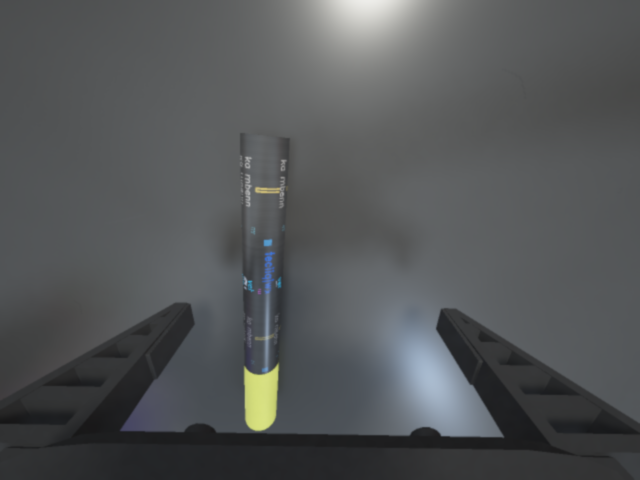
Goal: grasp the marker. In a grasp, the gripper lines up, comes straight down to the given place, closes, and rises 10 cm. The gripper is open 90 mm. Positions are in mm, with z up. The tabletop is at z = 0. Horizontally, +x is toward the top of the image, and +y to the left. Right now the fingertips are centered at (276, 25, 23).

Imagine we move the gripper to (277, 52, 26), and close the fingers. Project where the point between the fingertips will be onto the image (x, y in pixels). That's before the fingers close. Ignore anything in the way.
(240, 318)

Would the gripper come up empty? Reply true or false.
true
